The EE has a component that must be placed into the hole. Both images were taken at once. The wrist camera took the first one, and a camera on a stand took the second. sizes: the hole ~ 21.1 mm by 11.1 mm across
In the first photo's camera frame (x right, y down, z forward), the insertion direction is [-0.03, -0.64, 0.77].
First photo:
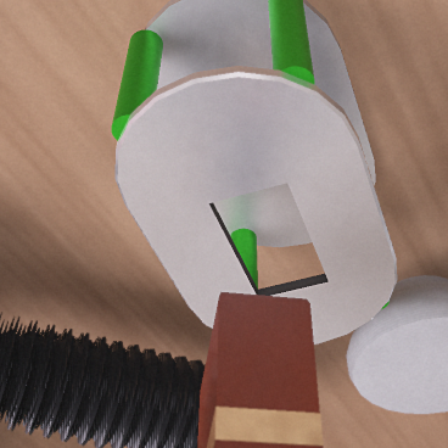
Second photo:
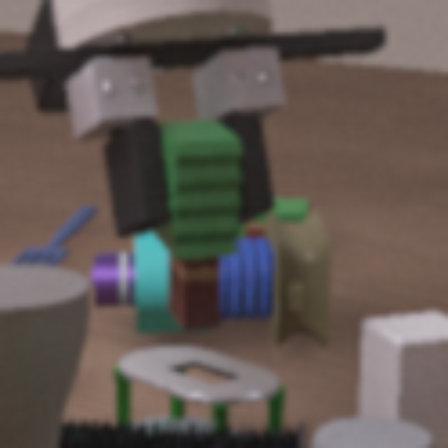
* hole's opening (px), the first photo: (271, 244)
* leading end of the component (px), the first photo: (251, 343)
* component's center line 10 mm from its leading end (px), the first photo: (252, 418)
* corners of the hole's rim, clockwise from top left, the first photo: (208, 203), (287, 182), (328, 281), (258, 298)
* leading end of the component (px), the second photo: (193, 319)
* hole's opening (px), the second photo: (203, 372)
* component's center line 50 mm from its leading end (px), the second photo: (195, 148)
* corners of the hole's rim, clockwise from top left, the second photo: (165, 368), (194, 360), (241, 377), (213, 385)
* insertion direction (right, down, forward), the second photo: [0.03, 0.94, 0.34]
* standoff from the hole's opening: 17 mm
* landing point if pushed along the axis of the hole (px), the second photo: (193, 374)
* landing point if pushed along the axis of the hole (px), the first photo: (249, 245)

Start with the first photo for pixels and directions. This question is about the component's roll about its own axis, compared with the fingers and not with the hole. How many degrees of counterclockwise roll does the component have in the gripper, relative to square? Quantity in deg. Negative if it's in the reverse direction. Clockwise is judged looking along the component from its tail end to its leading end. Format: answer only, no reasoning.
-10

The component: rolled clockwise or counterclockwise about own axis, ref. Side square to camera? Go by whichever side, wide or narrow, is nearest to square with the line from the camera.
clockwise

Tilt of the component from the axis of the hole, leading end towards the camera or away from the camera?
towards

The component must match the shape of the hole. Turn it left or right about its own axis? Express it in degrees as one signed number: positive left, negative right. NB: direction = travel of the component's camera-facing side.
27

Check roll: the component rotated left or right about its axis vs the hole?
right
